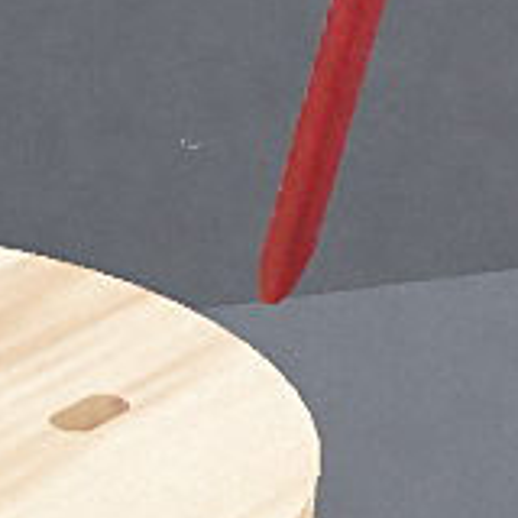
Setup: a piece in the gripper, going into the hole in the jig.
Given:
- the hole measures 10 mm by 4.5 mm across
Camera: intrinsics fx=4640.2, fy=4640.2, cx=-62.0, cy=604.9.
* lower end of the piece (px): (276, 294)
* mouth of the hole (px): (89, 413)
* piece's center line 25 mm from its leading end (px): (340, 65)
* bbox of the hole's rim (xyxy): [49, 393, 129, 432]
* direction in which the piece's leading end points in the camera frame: [-0.20, 0.82, 0.54]
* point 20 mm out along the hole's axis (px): (111, 219)
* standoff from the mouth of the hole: 7.2 mm
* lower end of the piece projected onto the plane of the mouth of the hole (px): (267, 361)
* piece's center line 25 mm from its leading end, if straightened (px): (308, 52)

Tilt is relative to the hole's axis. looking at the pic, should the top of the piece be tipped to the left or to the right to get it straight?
left

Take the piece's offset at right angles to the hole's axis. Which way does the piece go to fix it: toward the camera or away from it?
Toward the camera, 16.3 mm.

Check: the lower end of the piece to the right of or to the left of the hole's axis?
right

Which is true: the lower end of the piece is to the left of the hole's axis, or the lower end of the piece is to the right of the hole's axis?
right

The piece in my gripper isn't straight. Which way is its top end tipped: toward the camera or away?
Toward the camera.

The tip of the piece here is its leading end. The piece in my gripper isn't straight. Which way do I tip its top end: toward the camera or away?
Away from the camera.
